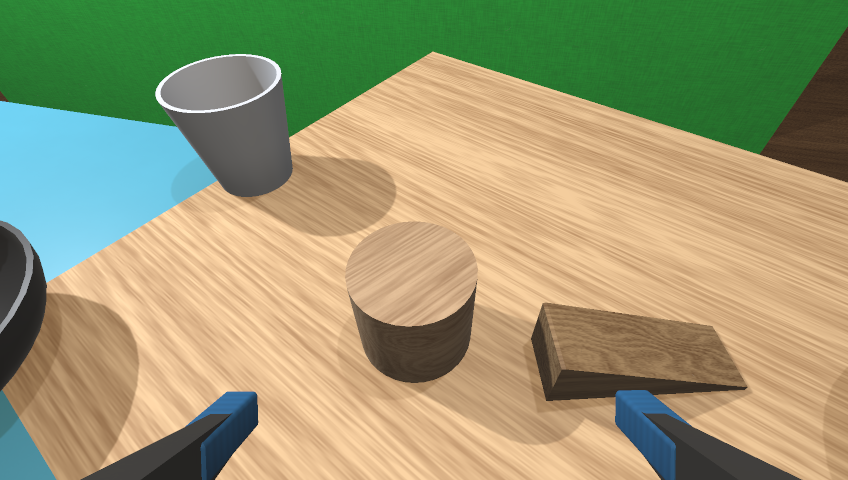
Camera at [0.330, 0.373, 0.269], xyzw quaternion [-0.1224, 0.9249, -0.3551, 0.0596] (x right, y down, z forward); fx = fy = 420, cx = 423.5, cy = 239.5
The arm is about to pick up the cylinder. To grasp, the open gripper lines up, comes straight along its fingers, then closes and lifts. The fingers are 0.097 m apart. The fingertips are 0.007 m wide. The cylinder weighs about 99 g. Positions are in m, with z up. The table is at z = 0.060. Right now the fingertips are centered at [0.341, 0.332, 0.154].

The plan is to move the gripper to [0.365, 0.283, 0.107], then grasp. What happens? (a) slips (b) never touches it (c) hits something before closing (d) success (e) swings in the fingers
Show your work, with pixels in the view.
Open fingertips: [300, 325] and [520, 323]
Their height above the table: 0.047 m
Way in: clear.
The fingers overlap it by 0.010 m from their tips.
They meet a corner or a slope.
That's too steep for friction to hold.
Answer: a

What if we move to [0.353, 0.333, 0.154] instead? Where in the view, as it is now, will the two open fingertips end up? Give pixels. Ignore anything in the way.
[218, 402] and [568, 401]

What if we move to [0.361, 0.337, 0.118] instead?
[229, 448] and [516, 448]

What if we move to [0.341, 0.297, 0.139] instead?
[322, 328] and [598, 327]
